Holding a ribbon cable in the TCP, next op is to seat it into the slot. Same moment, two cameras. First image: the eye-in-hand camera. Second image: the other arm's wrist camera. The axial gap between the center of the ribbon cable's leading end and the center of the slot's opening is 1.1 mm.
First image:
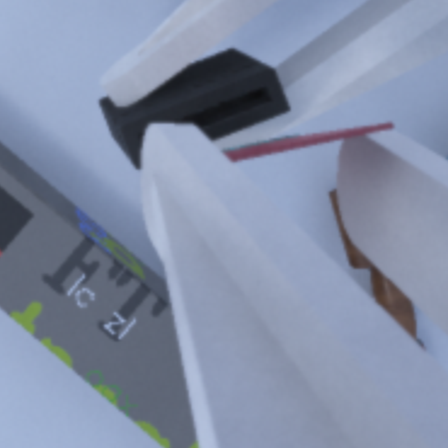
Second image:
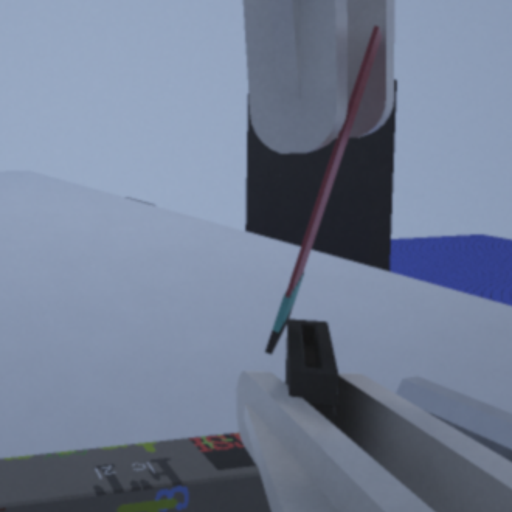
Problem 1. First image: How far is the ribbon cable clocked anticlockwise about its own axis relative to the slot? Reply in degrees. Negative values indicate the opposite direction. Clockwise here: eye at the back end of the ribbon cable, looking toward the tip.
-9
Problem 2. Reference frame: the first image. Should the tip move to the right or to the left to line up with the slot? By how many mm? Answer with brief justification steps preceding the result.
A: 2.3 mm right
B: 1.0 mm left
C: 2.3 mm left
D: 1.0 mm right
Tip at (222, 153), slot at (205, 118)
Gap along the axis ≈ 1.1 mm
Pushed straight in, it lands at (220, 151)
Its miss has a component of 15.2 px to the right
Scale that way ≈ 6.58 px/mm
Offset = 15.2 / 6.58 = 2.3 mm
=> C
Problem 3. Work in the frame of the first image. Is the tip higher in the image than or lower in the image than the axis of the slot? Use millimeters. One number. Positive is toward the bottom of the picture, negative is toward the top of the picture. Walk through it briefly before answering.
Tip at (222, 153), slot at (205, 118)
Gap along the axis ≈ 1.1 mm
Pushed straight in, it lands at (220, 151)
Its miss has a component of 33.0 px toward the bottom of the picture
Scale that way ≈ 6.61 px/mm
Offset = 33.0 / 6.61 = 5.0 mm
=> 5.0
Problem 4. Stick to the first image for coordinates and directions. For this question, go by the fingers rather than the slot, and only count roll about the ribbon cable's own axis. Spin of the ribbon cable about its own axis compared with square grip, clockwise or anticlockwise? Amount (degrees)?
anticlockwise, 13°
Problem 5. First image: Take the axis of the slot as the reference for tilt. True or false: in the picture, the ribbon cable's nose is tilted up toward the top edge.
False
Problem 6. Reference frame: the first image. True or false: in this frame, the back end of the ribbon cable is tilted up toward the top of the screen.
True
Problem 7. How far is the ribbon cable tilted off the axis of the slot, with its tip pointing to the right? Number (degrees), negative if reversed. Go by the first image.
5
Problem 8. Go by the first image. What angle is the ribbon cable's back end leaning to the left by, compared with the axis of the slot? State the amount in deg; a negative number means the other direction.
5
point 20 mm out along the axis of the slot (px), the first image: (241, 148)
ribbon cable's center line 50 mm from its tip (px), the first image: (296, 144)
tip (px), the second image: (277, 336)
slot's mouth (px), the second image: (310, 344)
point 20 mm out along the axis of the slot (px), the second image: (315, 230)
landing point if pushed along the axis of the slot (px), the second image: (277, 341)
